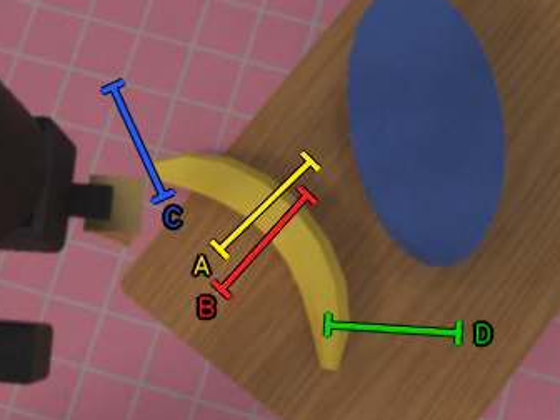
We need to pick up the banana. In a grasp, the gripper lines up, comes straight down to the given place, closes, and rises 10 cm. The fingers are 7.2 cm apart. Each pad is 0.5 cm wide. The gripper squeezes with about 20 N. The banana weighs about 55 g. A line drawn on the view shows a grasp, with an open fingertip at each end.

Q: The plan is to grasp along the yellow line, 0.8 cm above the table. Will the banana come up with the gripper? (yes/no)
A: yes
